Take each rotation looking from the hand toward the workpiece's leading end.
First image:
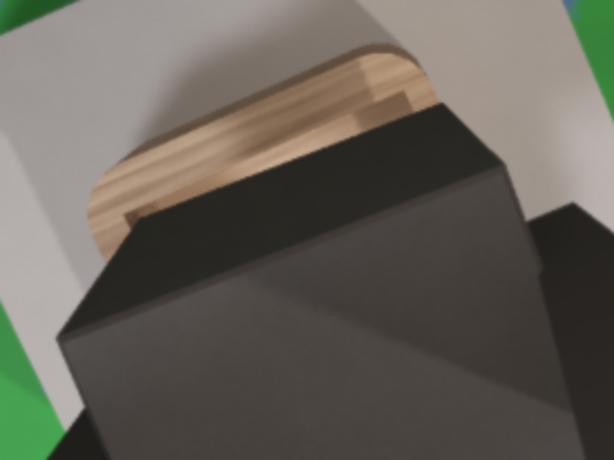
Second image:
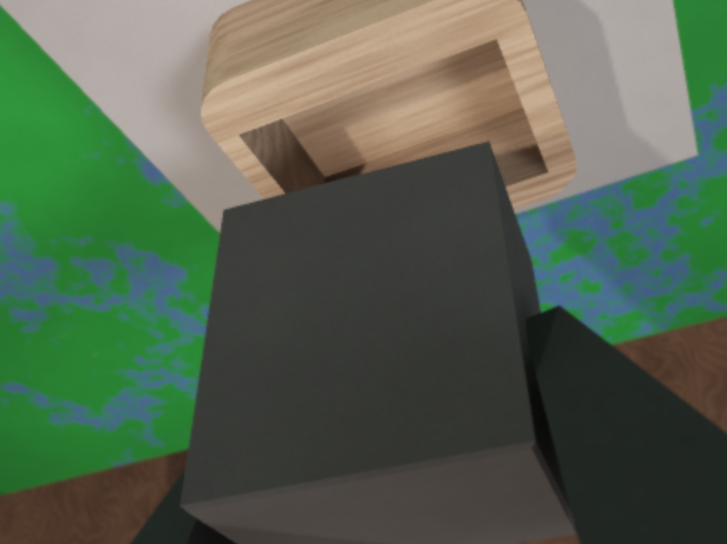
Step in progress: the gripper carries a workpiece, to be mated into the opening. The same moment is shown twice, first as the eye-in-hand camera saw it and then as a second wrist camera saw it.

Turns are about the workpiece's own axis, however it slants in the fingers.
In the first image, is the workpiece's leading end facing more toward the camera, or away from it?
Away
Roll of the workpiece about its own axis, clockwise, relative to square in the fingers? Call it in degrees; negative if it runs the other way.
4
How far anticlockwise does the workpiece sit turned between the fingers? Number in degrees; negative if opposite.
-4
